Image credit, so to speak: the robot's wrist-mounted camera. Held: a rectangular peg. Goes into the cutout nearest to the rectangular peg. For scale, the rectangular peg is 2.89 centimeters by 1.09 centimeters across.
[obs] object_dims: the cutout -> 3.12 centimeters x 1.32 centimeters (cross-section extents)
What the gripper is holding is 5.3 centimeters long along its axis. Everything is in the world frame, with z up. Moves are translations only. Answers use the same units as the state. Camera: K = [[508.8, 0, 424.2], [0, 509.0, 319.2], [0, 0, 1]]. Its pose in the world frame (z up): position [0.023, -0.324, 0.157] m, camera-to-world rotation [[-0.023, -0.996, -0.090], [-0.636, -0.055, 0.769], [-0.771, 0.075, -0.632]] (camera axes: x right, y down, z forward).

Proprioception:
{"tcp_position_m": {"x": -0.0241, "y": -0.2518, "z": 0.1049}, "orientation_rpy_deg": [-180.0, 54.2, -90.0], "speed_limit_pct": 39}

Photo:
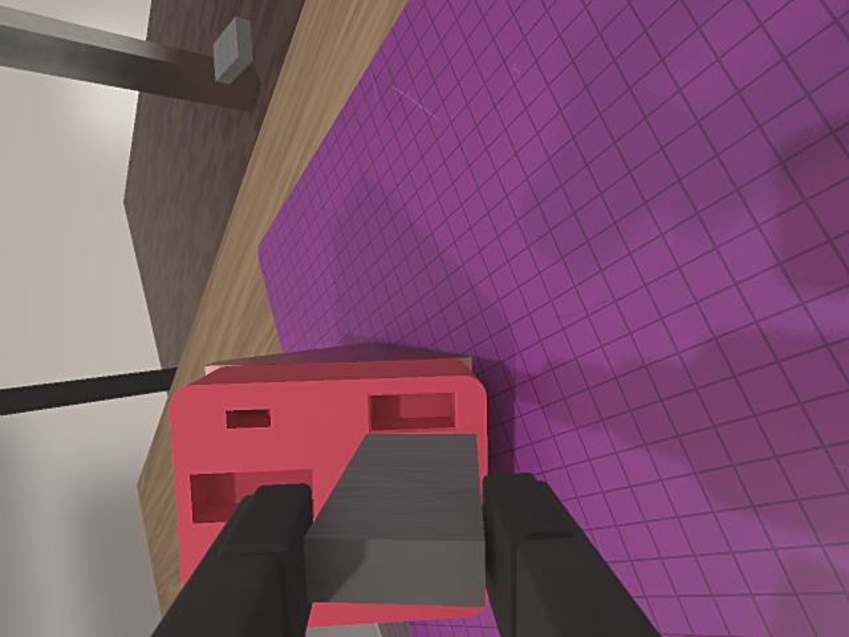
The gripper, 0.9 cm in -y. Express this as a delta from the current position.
{"x": 0.0000, "y": -0.0090, "z": 0.0000}
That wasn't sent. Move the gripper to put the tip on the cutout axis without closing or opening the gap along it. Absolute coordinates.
{"x": -0.0276, "y": -0.2519, "z": 0.1048}
